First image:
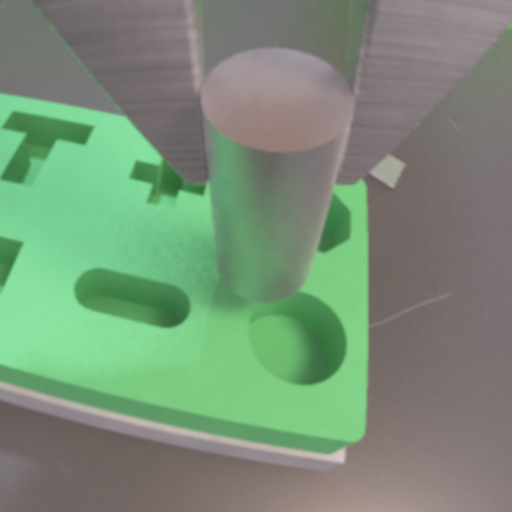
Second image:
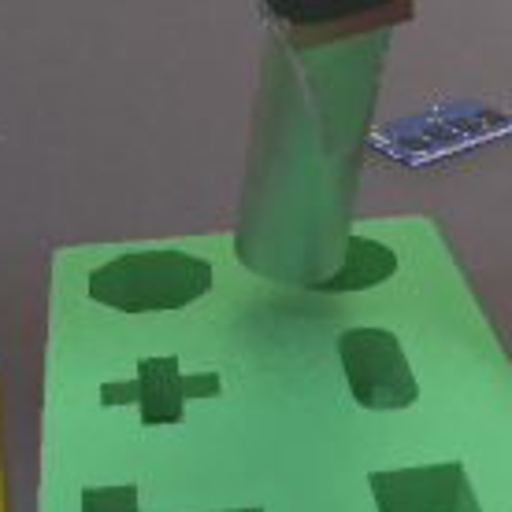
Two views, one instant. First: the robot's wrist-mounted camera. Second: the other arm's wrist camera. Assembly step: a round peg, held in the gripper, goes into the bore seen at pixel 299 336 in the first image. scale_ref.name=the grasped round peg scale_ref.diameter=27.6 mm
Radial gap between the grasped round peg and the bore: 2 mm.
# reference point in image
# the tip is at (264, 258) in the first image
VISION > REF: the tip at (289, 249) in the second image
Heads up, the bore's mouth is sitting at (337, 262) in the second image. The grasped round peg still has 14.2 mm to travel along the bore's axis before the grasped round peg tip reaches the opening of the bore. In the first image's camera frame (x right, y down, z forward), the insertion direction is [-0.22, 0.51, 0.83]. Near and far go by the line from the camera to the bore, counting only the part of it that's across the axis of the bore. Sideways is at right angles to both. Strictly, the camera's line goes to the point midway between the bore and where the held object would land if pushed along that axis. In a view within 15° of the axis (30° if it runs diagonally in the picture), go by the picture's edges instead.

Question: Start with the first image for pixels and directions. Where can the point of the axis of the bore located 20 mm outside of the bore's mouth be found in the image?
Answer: (322, 305)

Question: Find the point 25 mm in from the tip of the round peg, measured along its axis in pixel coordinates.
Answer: (268, 210)

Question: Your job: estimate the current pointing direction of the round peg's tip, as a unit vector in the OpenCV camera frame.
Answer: [0.00, 0.42, 0.91]

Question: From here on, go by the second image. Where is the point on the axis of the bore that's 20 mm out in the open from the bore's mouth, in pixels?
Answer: (336, 194)

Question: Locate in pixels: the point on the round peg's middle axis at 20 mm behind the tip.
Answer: (300, 183)

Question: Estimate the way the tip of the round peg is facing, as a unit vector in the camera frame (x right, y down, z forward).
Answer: [-0.16, 0.84, 0.52]

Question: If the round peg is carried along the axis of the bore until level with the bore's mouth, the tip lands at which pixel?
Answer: (291, 298)

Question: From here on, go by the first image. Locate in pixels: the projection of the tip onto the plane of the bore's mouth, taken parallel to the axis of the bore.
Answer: (252, 283)

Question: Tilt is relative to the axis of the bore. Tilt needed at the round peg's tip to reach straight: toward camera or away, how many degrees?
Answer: Toward, 12°

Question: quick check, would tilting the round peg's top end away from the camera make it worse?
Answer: no

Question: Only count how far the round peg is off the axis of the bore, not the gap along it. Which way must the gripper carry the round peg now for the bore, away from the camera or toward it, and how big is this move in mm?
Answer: Toward the camera, 8 mm.

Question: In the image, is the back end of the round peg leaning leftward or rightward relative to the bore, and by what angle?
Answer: Leftward, 8°

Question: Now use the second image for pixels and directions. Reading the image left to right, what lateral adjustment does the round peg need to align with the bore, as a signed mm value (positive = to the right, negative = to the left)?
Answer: +12 mm

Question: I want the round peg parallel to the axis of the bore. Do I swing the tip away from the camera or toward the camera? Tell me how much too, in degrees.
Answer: toward, 10°

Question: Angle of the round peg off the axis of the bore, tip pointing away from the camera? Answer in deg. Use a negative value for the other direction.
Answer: 10
